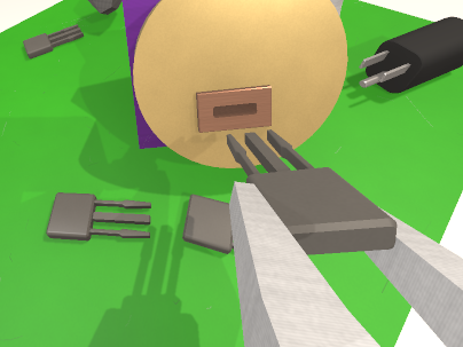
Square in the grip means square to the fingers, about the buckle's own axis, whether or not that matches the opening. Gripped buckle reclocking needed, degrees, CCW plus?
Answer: -15°
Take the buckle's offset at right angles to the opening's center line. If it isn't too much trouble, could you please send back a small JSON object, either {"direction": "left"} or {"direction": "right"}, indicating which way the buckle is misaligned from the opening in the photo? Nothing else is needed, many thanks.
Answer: {"direction": "left"}
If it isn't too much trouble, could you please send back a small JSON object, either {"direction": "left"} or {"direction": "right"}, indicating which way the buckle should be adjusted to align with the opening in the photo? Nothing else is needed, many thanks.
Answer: {"direction": "right"}
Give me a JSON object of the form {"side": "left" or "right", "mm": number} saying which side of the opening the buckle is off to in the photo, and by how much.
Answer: {"side": "left", "mm": 2}
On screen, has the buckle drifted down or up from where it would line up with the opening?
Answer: Down
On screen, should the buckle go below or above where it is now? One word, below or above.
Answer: above
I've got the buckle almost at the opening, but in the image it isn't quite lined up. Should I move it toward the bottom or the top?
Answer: top
